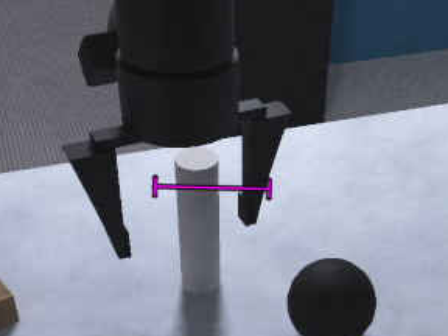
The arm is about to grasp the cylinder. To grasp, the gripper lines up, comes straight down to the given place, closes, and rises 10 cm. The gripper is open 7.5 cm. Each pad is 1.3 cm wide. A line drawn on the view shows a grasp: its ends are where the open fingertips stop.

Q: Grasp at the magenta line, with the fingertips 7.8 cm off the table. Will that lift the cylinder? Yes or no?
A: Yes
